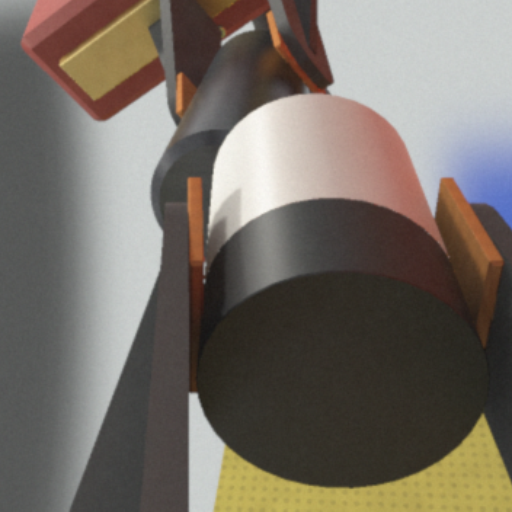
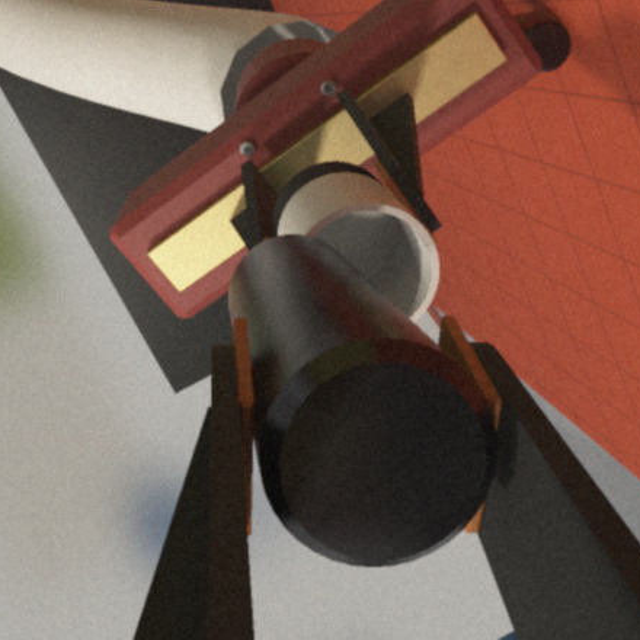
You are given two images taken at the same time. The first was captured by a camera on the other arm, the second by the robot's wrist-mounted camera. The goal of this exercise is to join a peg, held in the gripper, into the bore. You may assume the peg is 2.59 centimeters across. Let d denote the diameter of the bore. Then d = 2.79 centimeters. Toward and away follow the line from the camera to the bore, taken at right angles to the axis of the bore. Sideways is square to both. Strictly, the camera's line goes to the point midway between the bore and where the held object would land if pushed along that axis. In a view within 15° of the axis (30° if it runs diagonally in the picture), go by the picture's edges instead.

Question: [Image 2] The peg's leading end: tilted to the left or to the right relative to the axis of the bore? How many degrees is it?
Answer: Left, 4°

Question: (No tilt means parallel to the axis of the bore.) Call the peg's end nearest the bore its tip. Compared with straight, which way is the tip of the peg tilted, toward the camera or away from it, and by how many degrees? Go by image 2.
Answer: Away from the camera, 8°
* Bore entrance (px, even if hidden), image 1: (311, 183)
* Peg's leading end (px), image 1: (222, 205)
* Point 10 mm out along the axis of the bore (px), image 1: (307, 151)
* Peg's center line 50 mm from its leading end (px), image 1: (251, 107)
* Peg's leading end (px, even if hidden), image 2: (291, 295)
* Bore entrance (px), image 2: (365, 275)
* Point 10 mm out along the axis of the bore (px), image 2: (376, 293)
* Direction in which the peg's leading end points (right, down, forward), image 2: [-0.03, -0.11, 0.99]
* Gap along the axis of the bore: 4.9 mm
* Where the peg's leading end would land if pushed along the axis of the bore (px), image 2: (288, 286)
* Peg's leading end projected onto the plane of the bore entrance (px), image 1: (221, 221)

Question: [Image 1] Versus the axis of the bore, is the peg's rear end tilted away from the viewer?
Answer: Yes

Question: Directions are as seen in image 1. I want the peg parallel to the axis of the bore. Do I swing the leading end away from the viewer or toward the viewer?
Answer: Away
